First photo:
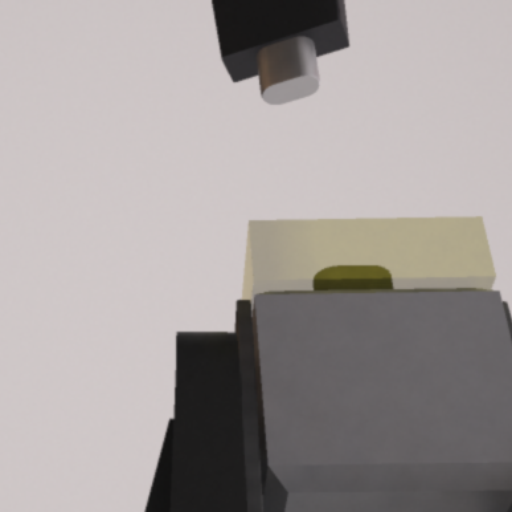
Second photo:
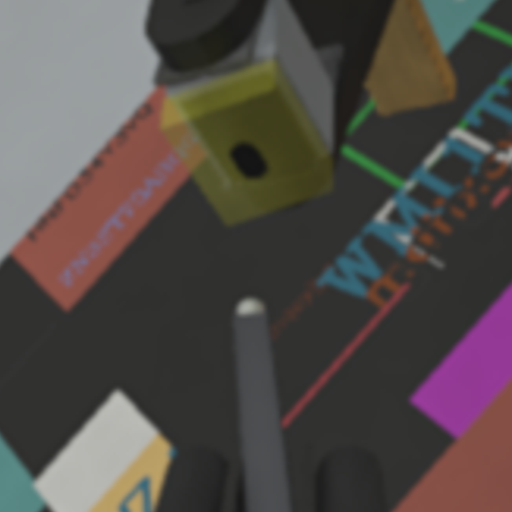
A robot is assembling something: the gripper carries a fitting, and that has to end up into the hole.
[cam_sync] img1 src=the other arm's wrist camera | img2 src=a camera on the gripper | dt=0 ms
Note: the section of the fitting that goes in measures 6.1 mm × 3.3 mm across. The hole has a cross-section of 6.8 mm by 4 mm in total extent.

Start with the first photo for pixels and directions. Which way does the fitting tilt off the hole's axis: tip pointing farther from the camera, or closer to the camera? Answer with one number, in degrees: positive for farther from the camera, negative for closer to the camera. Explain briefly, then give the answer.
Tip at (290, 90)
10 mm back along its center line: (280, 18)
If it were straight, that would be at (283, 24)
The difference has a component of 7.5 px closer to the camera
At about 7.58 px/mm, that's 7.5 / 7.58 = 1.0 mm
Its back end leans asin(1.0 / 10) = 6° that way, so its tip points farther from the camera
So: +6

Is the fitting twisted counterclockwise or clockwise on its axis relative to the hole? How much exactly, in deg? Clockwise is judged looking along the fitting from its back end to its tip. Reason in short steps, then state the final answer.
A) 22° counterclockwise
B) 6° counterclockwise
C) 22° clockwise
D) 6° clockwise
Across its tip, its midline runs from (262, 99) to (319, 81)
Matched to the hole, that would run from (260, 92) to (320, 89)
So it's rolled about 22° clockwise
So: C

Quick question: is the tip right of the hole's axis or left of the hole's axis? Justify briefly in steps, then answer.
Tip at (290, 90), hole at (351, 279)
Gap along the axis ≈ 24.4 mm
Pushed straight in, it lands at (313, 283)
Its miss has a component of 38.3 px left
Scale that way ≈ 11.63 px/mm
Offset = 38.3 / 11.63 = 3.3 mm
So: left

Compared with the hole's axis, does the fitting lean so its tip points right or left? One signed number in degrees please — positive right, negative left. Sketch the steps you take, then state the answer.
Tip at (290, 90)
10 mm back along its center line: (280, 18)
If it were straight, that would be at (283, 24)
The difference has a component of 1.6 px left
At about 9.67 px/mm, that's 1.6 / 9.67 = 0.2 mm
Its back end leans asin(0.2 / 10) = 1° that way, so its tip points right
So: +1
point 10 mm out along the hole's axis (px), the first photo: (339, 194)
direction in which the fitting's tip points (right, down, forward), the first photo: [0.04, 0.86, -0.50]
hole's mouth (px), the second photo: (249, 161)
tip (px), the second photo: (251, 315)
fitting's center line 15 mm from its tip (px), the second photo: (260, 412)
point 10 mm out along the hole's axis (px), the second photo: (246, 214)
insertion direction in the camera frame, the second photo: [0.00, -0.77, 0.63]
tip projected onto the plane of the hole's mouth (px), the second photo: (256, 179)

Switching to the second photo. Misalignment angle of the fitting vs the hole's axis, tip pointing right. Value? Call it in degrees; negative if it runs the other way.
-6

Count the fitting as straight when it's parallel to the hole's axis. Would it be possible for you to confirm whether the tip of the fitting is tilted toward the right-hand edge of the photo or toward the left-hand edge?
It is tilted toward the left-hand edge.

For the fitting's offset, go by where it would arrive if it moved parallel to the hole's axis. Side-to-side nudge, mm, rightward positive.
-1.1 mm
